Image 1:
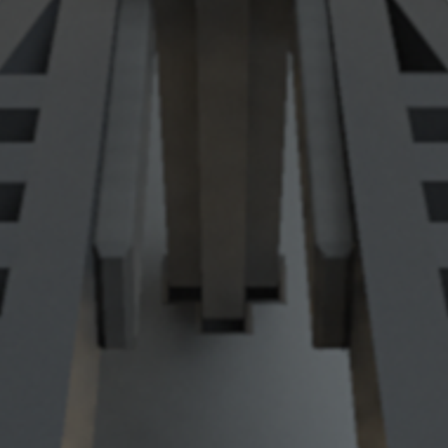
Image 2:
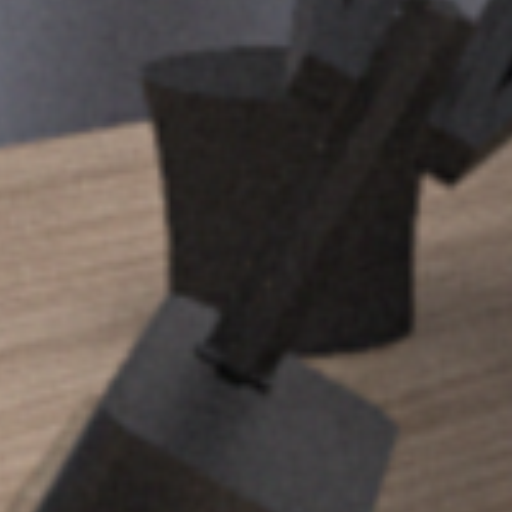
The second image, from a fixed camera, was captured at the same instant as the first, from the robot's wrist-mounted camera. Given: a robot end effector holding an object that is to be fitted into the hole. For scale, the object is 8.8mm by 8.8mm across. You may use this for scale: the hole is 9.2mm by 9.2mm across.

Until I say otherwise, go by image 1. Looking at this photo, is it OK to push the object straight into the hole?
Yes. It's lined up and straight, so slide it straight in.
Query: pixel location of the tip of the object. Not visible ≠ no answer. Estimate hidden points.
(223, 269)
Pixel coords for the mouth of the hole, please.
(223, 278)
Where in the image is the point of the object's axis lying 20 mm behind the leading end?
(222, 134)
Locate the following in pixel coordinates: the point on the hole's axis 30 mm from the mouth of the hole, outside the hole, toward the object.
(223, 66)
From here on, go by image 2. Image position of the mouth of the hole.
(231, 370)
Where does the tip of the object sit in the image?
(237, 361)
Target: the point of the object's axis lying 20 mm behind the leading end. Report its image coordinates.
(323, 215)
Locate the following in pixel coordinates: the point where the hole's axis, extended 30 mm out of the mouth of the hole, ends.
(360, 151)
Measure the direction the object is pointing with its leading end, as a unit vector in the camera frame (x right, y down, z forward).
[-0.51, 0.85, 0.12]
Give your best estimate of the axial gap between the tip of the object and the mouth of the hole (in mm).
1
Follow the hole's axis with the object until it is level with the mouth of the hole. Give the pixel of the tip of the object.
(231, 371)
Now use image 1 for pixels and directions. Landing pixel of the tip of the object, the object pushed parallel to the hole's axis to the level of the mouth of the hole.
(223, 278)
